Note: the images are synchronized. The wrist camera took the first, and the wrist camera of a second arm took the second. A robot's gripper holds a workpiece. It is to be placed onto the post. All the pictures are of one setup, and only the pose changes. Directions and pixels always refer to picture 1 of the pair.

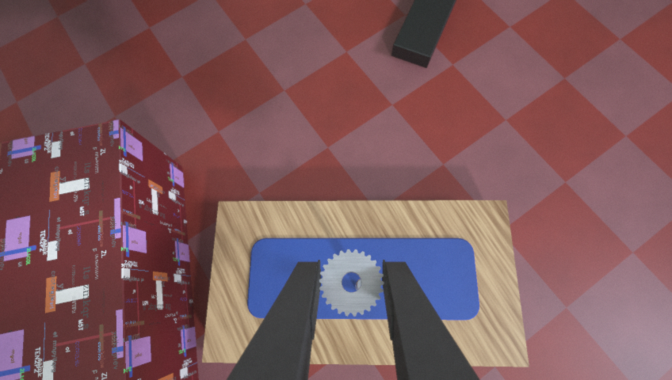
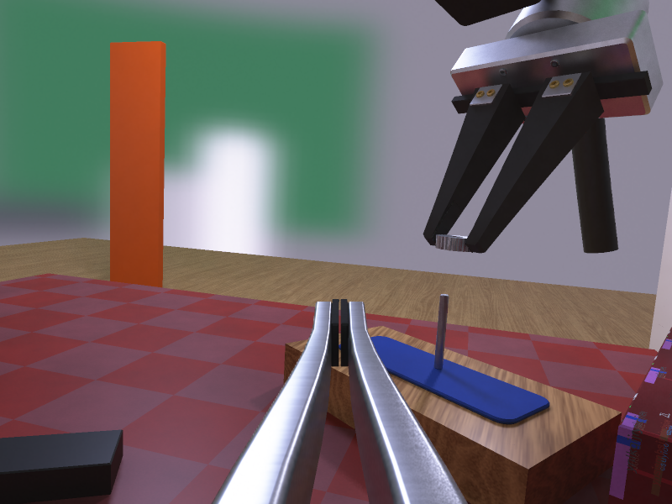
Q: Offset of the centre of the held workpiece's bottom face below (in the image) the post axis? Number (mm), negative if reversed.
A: 0.0

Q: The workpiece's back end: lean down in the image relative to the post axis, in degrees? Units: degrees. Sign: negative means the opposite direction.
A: +1

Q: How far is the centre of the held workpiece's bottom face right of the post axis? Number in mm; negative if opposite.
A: -4.8

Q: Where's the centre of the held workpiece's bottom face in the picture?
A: (351, 282)

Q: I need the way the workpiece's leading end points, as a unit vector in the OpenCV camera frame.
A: [0.04, 0.27, 0.96]

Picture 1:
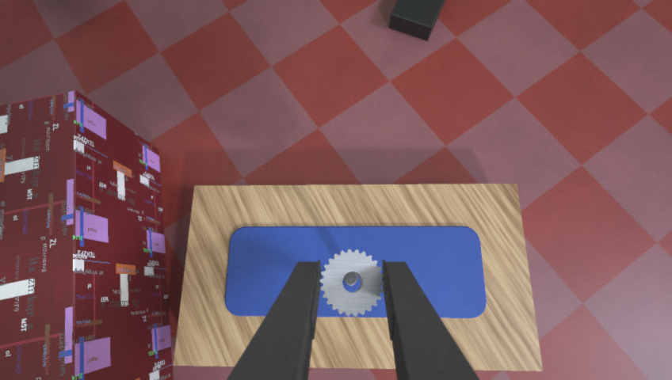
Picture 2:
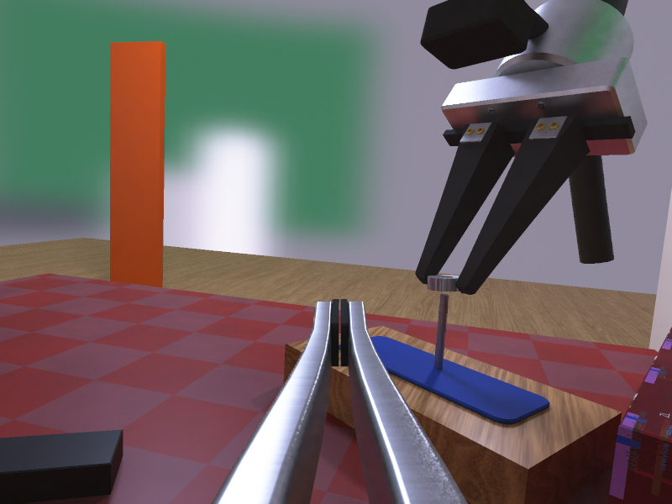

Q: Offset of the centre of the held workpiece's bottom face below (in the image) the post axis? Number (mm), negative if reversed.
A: +1.7

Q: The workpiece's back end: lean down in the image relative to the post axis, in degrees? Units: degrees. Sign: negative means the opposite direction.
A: 0

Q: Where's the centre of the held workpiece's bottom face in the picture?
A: (350, 282)

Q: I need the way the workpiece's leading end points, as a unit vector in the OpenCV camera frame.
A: [-0.05, 0.27, 0.96]

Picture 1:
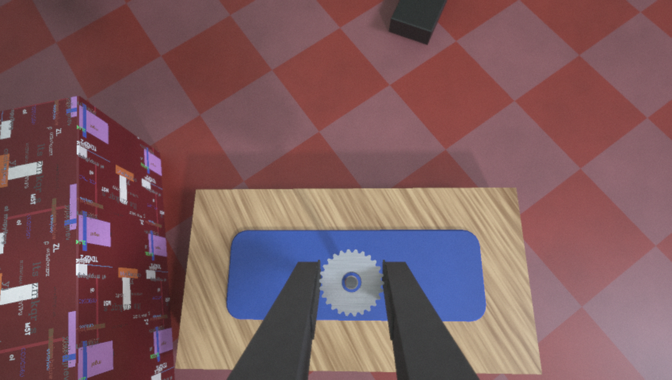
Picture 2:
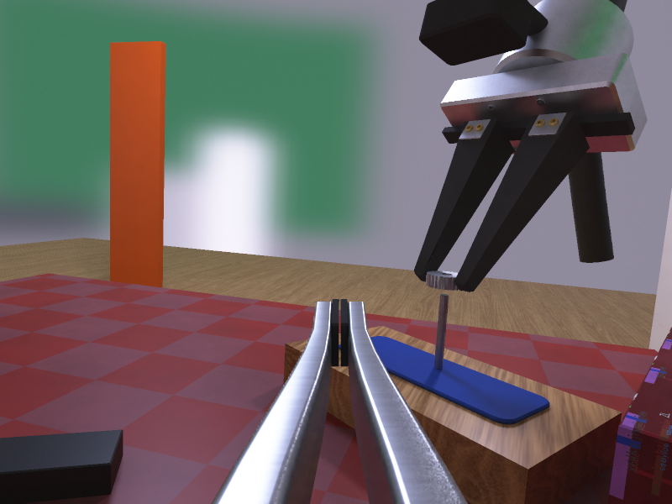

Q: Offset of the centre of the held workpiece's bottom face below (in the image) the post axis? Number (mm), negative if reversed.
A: 0.0

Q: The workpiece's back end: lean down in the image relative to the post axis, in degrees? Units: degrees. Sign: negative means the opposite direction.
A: 0

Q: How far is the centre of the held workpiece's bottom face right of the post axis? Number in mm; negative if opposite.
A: 0.0

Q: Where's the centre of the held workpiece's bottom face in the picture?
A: (351, 282)

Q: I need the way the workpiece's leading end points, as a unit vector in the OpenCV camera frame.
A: [0.04, 0.27, 0.96]

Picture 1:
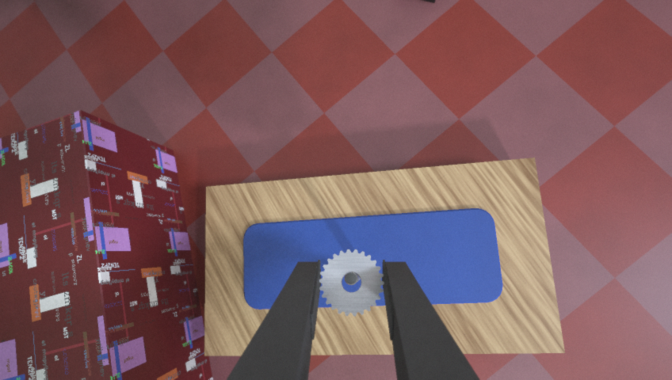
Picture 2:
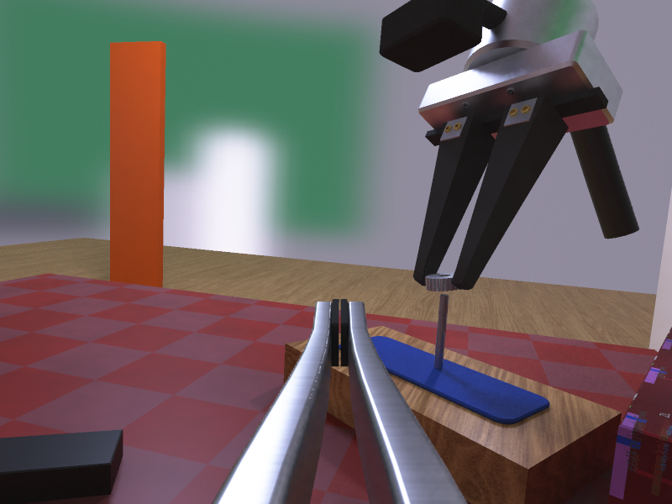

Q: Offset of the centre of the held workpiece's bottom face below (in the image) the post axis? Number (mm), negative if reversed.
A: +1.1

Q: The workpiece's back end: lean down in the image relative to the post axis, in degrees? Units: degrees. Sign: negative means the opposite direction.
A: -6

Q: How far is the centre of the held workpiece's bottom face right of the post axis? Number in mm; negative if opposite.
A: +0.7

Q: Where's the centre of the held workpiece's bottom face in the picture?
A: (351, 282)

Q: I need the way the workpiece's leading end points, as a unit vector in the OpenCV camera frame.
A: [0.04, 0.27, 0.96]

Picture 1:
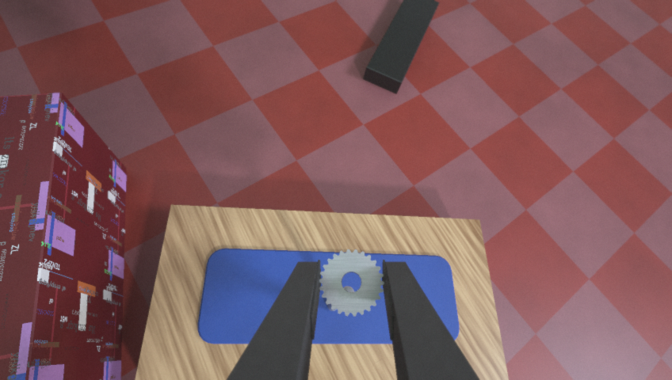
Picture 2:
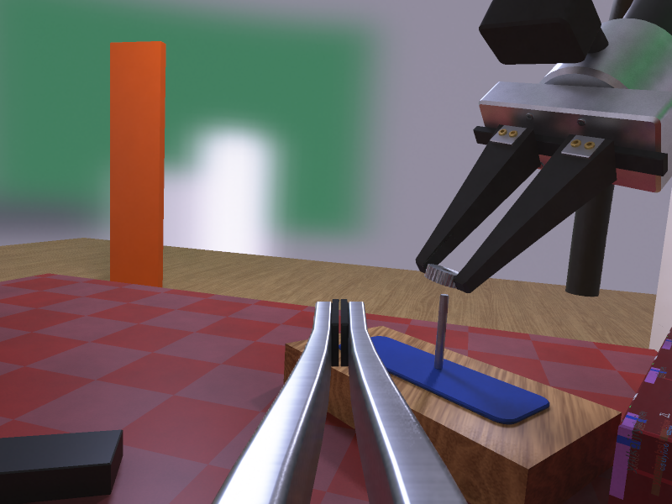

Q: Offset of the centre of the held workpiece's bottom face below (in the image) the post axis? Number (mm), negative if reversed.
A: -2.6

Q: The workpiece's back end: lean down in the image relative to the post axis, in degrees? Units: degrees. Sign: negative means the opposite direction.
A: +9

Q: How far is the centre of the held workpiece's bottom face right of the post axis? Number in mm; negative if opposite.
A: 0.0

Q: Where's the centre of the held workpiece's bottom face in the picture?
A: (351, 282)

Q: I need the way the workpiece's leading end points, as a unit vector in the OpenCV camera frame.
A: [0.04, 0.27, 0.96]

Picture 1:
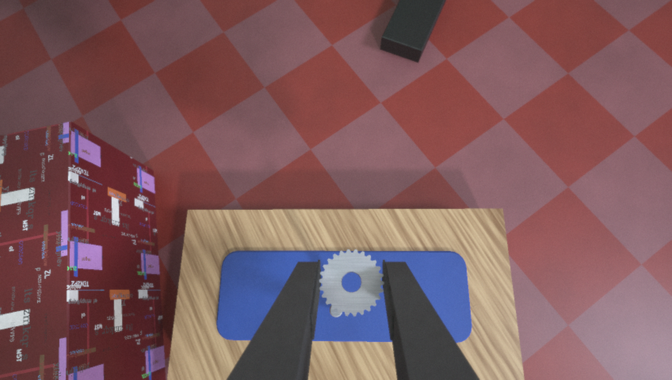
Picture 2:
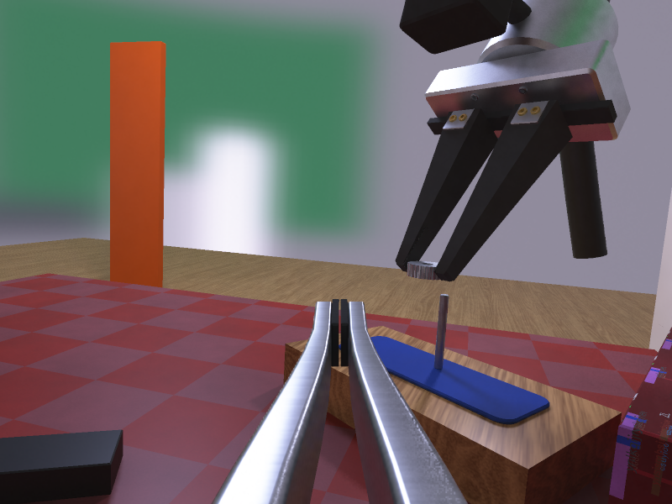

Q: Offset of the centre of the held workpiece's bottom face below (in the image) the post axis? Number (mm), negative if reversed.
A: -10.4

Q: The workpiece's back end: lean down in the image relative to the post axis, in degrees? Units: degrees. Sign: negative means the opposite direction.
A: 0

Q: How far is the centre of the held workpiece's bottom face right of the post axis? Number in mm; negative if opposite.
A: +6.2

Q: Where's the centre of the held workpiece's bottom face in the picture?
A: (351, 282)

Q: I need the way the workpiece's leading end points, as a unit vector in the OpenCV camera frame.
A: [0.04, 0.27, 0.96]
